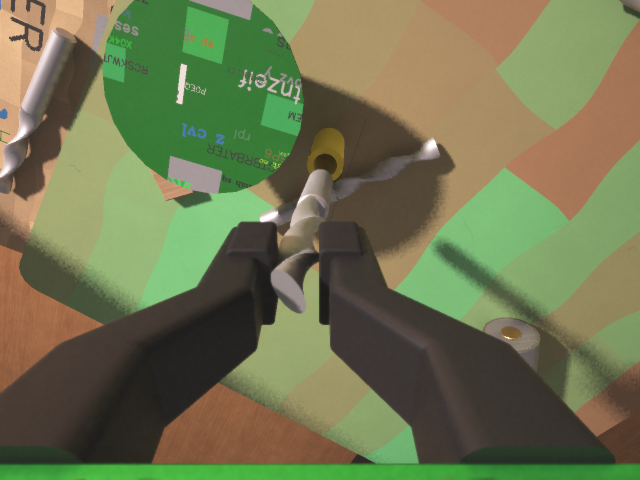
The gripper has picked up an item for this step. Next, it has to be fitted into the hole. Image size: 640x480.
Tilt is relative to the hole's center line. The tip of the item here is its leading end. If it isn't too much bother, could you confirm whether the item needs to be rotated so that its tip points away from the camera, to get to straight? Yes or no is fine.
No
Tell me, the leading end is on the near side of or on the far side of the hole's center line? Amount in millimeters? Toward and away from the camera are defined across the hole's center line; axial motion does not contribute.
Far side, 3 mm
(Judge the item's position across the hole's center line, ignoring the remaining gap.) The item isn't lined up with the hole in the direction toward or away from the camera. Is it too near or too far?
Too far
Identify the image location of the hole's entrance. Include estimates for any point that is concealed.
(325, 165)
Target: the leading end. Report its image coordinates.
(320, 181)
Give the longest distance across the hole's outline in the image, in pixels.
24 px
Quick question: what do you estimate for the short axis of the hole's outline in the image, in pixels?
23 px
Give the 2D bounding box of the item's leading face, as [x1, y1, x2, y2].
[310, 171, 330, 190]
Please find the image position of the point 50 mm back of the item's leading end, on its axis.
(311, 212)
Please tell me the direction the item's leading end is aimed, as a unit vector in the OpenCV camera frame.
[0.06, -0.34, 0.94]
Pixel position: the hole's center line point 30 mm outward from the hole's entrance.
(320, 188)
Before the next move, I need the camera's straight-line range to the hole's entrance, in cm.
19.6 cm
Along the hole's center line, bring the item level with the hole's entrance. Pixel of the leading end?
(322, 171)
